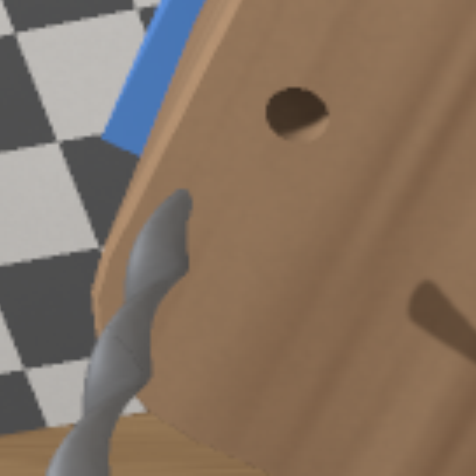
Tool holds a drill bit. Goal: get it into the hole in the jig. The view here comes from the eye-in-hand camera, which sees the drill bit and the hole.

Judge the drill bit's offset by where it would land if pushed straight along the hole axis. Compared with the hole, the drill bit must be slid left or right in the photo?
Right
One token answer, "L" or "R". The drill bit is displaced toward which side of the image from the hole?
L
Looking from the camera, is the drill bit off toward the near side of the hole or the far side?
Far side
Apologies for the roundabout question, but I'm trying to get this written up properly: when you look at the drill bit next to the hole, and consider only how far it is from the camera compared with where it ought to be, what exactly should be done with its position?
Move it closer to the camera
